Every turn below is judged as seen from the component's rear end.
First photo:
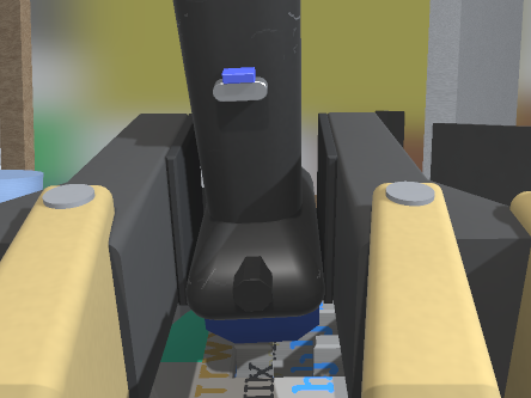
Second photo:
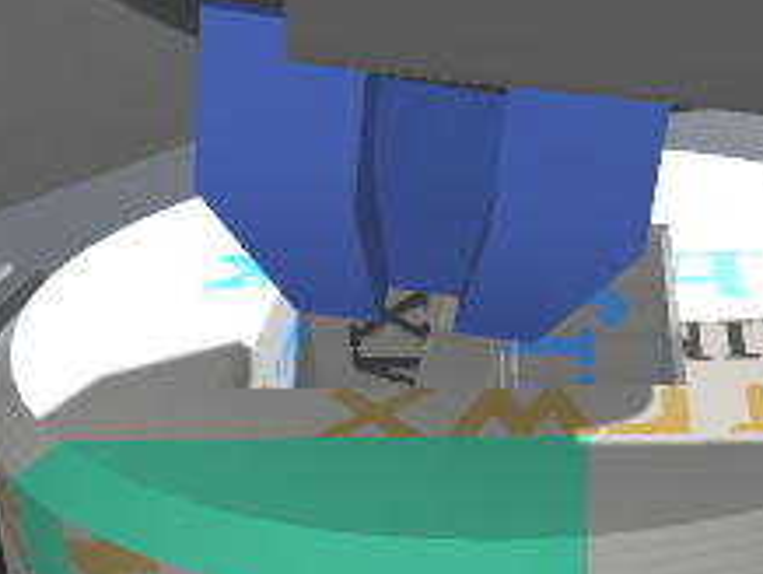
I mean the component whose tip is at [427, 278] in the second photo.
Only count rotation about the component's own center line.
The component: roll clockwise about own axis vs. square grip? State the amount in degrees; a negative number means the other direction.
0
